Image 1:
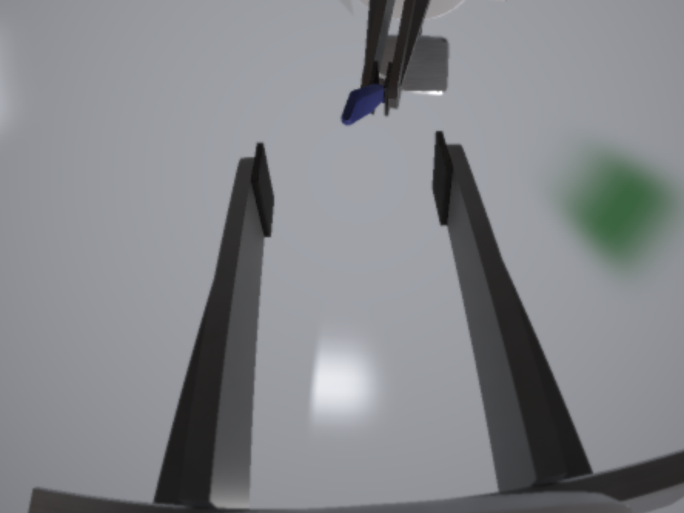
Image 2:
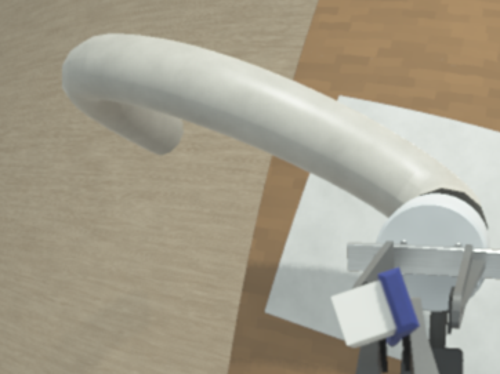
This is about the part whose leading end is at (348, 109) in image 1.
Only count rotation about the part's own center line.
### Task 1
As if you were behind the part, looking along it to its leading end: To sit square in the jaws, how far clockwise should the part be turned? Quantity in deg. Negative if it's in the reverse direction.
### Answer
15.2
